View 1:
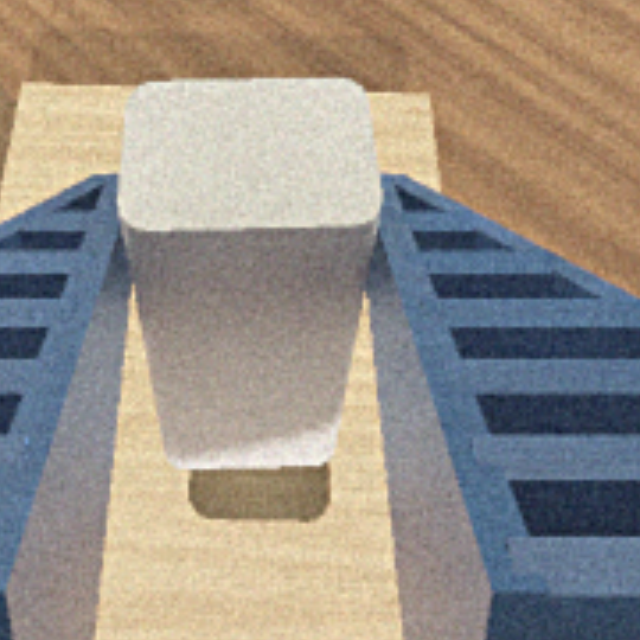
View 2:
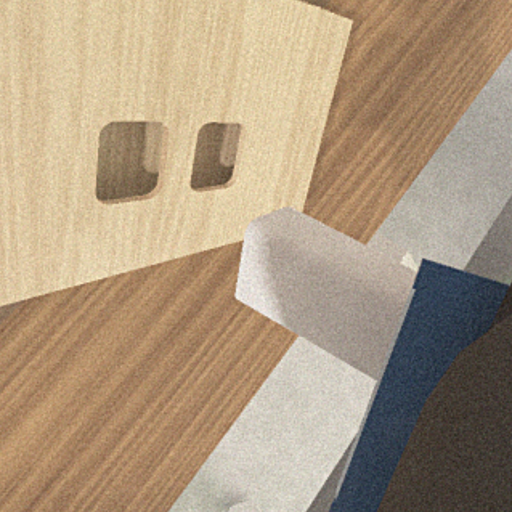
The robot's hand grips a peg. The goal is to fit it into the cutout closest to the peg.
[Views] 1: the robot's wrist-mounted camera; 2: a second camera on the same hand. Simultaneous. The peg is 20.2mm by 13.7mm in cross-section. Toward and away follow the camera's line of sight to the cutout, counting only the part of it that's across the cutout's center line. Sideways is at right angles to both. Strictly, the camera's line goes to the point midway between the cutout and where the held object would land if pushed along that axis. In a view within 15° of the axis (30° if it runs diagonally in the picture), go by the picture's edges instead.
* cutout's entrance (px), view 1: (259, 461)
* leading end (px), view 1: (248, 404)
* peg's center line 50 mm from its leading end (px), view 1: (248, 183)
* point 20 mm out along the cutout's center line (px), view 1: (263, 436)
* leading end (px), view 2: (264, 252)
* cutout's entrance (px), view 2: (133, 163)
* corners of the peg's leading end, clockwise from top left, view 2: (246, 221), (293, 203), (278, 277), (233, 303)
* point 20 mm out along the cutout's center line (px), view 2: (182, 197)
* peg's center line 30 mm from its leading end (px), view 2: (382, 317)
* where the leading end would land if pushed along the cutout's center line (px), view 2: (125, 154)
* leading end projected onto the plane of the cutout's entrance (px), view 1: (243, 476)
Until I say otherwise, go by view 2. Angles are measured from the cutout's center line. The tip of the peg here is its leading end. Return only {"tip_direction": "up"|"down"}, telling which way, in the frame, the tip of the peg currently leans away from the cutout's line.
{"tip_direction": "down"}
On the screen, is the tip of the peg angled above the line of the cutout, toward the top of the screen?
No
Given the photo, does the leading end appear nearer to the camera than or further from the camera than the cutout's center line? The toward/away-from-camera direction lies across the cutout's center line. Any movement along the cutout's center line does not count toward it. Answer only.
nearer
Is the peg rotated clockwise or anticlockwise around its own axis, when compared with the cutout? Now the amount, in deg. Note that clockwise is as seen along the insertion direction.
anticlockwise, 3°
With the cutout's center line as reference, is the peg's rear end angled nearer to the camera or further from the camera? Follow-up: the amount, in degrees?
further, 5°
